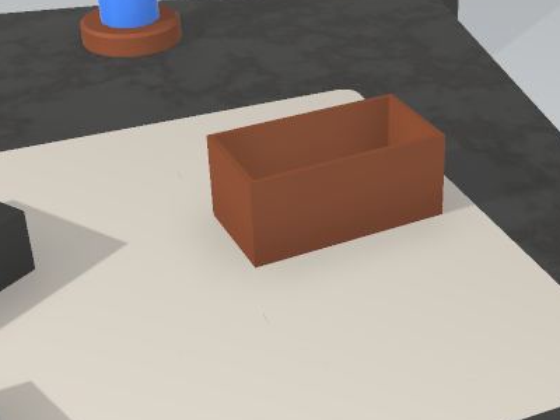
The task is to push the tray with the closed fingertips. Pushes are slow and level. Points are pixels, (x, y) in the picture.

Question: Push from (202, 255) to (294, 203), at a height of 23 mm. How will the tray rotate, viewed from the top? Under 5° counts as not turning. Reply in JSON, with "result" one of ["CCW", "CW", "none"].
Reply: {"result": "none"}
